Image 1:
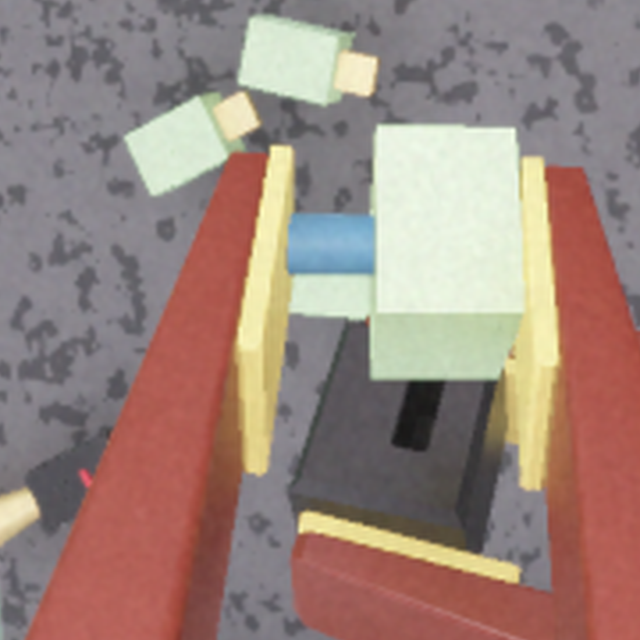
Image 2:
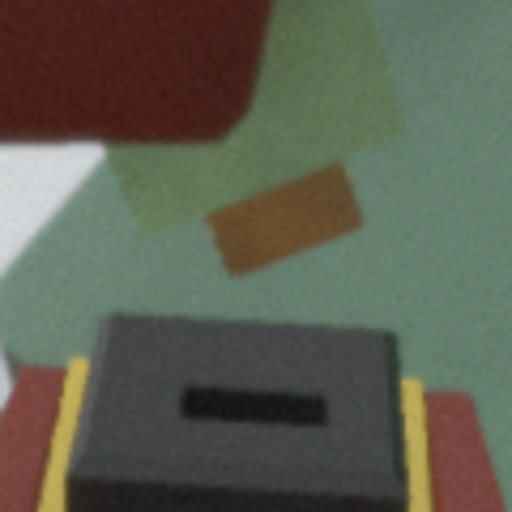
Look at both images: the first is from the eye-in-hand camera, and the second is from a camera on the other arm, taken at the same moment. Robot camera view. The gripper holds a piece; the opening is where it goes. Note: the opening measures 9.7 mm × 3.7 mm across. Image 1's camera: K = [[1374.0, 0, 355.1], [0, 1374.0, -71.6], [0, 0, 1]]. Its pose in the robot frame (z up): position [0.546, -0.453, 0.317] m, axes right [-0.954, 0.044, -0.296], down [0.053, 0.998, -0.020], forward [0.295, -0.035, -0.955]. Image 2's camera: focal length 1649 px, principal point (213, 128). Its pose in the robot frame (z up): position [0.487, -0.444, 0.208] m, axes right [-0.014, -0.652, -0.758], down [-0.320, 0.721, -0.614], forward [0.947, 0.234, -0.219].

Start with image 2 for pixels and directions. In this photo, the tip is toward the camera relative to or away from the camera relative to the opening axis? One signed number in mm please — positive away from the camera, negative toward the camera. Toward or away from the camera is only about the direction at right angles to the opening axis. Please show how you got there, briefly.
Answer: Image 2: tip at (292, 239), opening at (255, 404)
Image 1: tip at (426, 319), opening at (419, 408)
Let g be the gap along the axis, d the offset away from image 2's camera, and s the offset to the right in image 2
s ≈ 1.7 mm
In image 2 it looks 10.4 mm out along the axis: 0.81 g + 0.58 d - 0.01 s = 10.4
In image 1 it looks 1.8 mm across the axis (right is positive): -0.94 d + 0.34 s = 1.8
Solving: g = 13.8 mm, d = -1.3 mm
Answer: -1.3
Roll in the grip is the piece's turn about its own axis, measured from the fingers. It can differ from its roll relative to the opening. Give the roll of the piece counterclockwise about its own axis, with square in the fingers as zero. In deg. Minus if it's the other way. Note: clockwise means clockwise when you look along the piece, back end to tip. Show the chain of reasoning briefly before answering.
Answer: Across its tip, its midline runs from (227, 264) to (356, 213)
Square in the fingers, that would run from (227, 262) to (357, 216)
So it's rolled about 3° counterclockwise
Answer: 3
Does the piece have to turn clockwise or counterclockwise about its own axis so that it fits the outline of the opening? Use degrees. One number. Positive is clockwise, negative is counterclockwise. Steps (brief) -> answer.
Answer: Across its tip, its midline runs from (227, 264) to (356, 213)
Matched to the opening, that would run from (226, 253) to (359, 224)
So it's rolled about 15° counterclockwise
Answer: 15
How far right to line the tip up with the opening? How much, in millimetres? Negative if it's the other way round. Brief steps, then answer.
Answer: Tip at (292, 239), opening at (255, 404)
Gap along the axis ≈ 13.7 mm
Pushed straight in, it lands at (280, 417)
Its miss has a component of 26.1 px right
Scale that way ≈ 14.94 px/mm
Offset = 26.1 / 14.94 = 1.7 mm
Answer: -1.7
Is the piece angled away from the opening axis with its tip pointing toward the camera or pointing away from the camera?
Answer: Away
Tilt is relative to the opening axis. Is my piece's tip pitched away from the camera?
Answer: Yes.
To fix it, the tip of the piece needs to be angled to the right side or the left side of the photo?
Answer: It needs to be angled to the left side.
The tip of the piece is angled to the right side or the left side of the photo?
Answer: It is angled to the right side.
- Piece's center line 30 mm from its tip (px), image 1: (447, 222)
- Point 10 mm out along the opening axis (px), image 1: (413, 353)
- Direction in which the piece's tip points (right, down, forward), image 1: [-0.01, 0.52, 0.85]
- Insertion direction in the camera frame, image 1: [0.09, 0.79, 0.60]
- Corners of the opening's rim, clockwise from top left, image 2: (185, 384), (327, 392), (327, 425), (181, 416)
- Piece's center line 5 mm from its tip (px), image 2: (269, 180)
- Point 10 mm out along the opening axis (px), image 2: (262, 277)
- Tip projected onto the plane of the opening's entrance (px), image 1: (434, 396)
